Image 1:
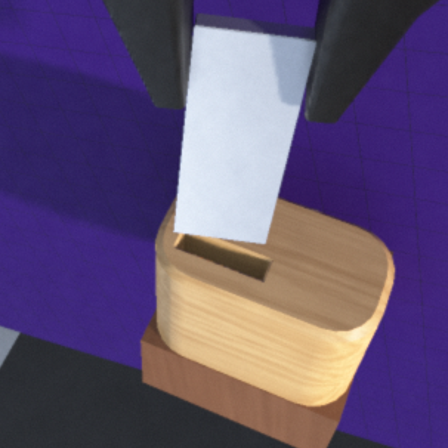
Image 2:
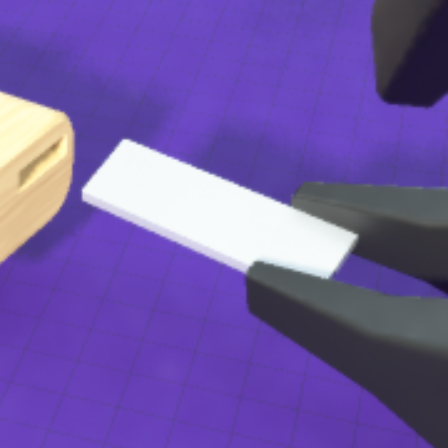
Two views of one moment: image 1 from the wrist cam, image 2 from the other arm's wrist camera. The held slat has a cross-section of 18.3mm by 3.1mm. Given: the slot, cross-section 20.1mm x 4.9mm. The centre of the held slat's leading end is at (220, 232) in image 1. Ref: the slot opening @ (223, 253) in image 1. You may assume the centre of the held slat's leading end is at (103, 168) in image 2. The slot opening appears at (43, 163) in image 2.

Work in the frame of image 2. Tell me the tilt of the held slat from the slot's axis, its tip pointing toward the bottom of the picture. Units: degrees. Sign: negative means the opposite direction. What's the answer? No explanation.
-4
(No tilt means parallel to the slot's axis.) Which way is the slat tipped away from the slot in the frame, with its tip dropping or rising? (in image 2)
rising
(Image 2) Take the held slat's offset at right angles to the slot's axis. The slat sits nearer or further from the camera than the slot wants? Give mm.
Nearer, 2 mm.
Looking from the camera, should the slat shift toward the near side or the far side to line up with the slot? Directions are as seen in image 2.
Far side
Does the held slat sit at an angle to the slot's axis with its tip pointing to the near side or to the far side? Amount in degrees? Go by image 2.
1 deg to the near side
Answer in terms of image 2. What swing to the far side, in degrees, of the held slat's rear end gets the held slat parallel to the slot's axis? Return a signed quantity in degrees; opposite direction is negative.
-1
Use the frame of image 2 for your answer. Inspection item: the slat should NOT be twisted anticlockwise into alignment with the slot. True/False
True
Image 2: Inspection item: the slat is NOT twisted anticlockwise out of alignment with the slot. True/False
False
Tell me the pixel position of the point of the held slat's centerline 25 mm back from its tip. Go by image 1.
(233, 154)
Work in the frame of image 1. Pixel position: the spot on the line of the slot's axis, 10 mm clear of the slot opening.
(225, 230)
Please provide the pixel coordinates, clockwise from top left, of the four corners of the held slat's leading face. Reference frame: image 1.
(175, 219), (266, 231), (265, 244), (173, 232)
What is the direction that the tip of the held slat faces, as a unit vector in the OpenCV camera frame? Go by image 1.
[-0.05, 0.63, 0.78]
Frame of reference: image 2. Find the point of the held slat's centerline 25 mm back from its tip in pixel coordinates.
(202, 211)
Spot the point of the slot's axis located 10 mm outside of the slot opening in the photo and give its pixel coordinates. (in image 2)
(80, 176)
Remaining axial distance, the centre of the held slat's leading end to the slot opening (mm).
16 mm
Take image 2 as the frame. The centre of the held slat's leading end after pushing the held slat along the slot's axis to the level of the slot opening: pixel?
(43, 148)
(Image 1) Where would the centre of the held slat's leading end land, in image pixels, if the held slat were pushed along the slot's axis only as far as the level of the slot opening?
(216, 268)
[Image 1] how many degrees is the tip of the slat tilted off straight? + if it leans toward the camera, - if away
+4°
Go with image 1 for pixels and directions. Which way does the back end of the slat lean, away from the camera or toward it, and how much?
Away from the camera, 4 degrees.
